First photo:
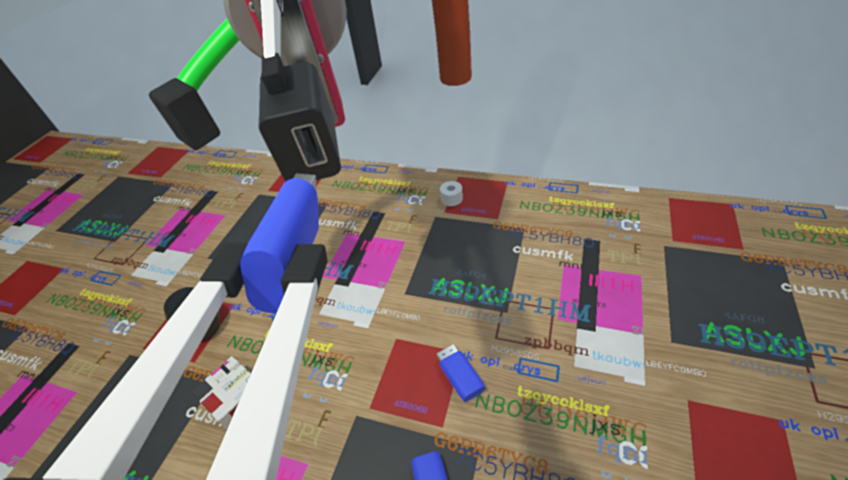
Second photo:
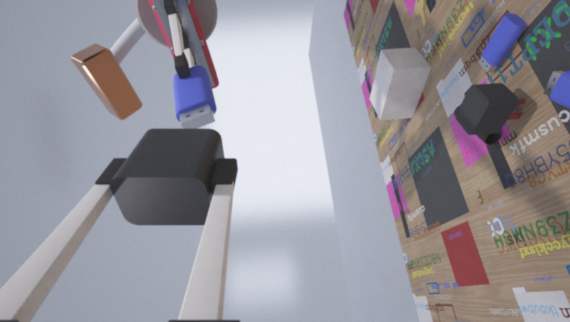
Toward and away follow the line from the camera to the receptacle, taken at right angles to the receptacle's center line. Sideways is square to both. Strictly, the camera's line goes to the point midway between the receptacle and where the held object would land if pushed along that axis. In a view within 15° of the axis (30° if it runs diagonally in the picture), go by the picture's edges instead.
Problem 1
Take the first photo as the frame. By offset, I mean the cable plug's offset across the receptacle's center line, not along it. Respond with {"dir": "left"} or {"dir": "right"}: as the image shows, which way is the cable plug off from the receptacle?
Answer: {"dir": "left"}

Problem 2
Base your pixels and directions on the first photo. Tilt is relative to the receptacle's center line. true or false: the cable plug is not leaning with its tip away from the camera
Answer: false

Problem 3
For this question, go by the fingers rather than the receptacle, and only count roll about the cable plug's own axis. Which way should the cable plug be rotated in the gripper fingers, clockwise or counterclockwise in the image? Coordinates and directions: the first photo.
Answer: Counterclockwise

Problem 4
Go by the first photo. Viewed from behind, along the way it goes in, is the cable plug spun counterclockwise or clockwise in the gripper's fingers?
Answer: clockwise

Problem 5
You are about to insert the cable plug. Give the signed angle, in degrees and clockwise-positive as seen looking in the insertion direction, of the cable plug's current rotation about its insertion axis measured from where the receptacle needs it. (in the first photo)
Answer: +14°

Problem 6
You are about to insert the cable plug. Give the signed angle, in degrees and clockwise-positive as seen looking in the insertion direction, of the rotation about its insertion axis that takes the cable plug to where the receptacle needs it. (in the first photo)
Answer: -14°

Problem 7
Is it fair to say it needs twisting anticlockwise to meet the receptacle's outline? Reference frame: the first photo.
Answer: Yes

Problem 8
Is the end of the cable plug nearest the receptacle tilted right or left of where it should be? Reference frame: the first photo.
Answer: right

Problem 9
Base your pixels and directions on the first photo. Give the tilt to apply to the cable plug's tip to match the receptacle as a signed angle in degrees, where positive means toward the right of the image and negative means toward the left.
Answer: -15°

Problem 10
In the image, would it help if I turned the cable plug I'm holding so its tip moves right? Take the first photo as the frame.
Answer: No
